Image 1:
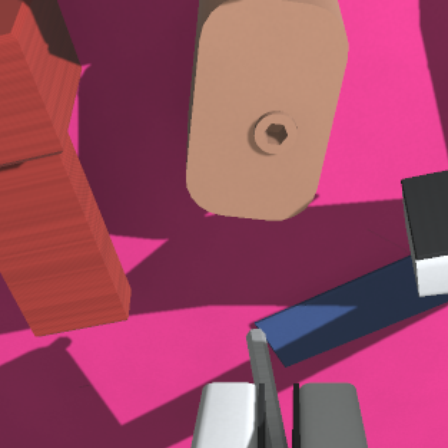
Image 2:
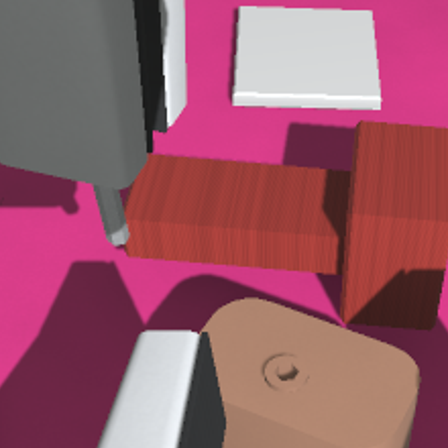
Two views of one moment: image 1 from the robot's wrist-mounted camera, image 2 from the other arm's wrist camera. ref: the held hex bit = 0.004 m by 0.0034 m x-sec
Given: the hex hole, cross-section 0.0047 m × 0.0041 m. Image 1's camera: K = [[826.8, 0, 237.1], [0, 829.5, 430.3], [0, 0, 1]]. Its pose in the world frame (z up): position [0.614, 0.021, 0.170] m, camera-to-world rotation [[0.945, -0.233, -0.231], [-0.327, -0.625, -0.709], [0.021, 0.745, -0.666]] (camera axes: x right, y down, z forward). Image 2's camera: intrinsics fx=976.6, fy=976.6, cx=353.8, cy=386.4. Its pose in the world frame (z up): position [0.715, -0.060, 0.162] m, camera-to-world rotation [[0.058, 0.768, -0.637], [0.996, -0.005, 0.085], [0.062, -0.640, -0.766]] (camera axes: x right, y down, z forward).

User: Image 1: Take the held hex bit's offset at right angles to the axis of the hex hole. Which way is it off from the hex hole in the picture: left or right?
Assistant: Left

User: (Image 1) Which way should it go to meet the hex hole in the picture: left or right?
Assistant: Right

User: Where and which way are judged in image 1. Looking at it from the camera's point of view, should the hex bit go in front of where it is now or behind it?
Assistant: front

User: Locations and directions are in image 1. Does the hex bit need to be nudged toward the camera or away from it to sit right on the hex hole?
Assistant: Toward it

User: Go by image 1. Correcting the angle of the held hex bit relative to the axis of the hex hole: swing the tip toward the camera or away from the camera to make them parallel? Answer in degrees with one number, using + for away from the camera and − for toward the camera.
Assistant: 1

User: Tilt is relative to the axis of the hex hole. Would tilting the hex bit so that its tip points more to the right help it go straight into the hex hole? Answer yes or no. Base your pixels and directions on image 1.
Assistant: yes

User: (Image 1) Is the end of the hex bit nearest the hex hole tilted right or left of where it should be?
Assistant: left
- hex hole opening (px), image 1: (275, 134)
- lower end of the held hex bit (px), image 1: (255, 334)
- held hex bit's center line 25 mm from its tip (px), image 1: (273, 427)
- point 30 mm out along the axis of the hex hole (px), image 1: (285, 227)
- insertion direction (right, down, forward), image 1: [-0.02, -0.75, 0.67]
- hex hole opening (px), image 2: (286, 371)
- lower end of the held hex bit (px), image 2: (118, 238)
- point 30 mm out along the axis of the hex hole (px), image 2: (288, 250)
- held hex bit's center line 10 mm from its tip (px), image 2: (108, 197)
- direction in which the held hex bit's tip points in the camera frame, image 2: [-0.02, 0.57, 0.82]
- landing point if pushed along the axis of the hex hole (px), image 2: (130, 315)
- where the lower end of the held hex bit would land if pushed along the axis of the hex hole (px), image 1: (252, 274)
